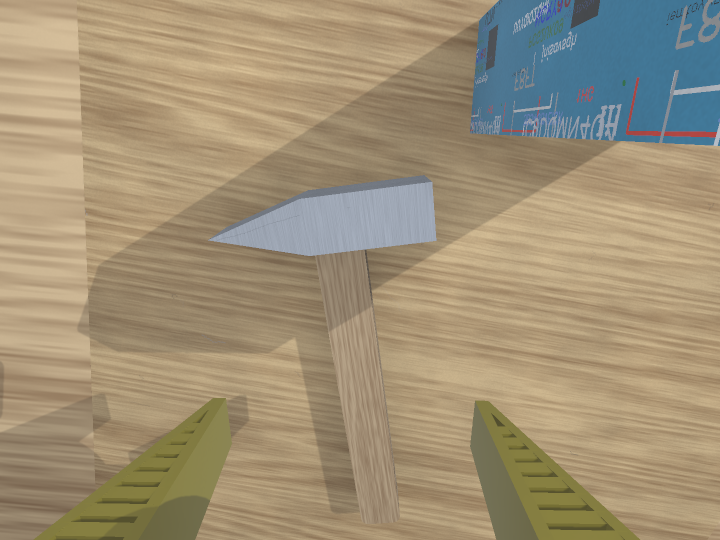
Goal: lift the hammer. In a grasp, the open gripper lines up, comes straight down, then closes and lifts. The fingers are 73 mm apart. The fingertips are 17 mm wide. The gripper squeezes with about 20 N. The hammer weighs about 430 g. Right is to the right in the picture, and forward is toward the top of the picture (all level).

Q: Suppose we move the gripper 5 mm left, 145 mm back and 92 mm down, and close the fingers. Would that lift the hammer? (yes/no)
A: no

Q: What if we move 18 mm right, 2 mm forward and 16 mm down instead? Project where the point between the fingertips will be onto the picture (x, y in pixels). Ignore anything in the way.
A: [406, 386]

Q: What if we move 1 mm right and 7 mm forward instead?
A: [353, 403]
